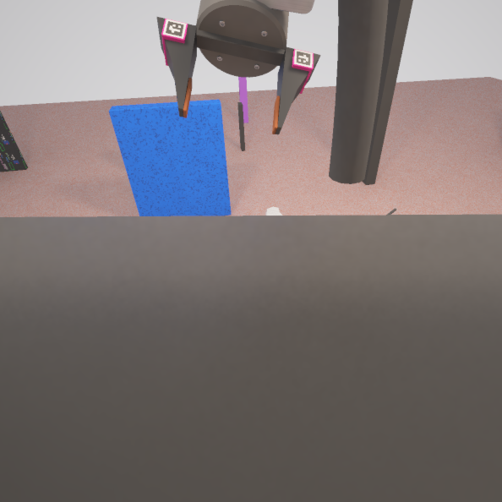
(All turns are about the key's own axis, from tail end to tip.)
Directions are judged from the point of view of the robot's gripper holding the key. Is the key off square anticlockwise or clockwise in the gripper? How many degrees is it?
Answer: 15° clockwise

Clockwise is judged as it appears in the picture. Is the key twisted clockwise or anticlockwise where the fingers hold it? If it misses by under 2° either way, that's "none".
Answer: clockwise

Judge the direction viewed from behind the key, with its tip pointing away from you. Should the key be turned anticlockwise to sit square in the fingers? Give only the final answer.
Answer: yes

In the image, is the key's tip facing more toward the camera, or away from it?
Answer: away
